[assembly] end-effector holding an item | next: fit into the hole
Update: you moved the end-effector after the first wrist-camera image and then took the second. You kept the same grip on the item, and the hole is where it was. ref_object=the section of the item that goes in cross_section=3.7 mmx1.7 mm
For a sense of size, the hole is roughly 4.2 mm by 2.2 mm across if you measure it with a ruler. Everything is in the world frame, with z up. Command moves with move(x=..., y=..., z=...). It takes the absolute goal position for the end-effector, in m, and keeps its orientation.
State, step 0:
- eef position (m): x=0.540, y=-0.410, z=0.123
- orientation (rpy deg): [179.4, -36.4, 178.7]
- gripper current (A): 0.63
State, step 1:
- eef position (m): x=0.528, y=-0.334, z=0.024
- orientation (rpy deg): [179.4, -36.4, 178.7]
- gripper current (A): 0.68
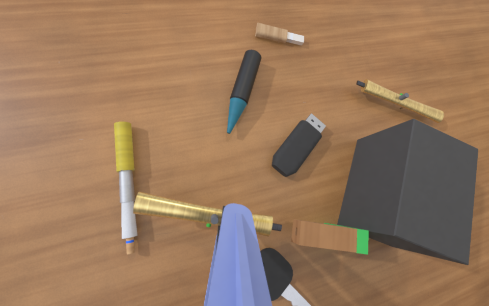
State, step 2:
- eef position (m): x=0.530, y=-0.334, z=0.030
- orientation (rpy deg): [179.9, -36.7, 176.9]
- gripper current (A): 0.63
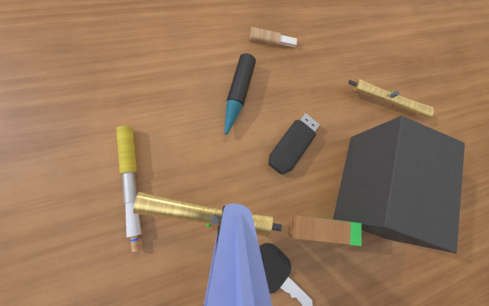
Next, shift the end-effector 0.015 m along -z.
move(x=0.530, y=-0.334, z=0.015)
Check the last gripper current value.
0.63 A
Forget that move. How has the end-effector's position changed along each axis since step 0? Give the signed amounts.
x=-0.010, y=0.076, z=-0.093
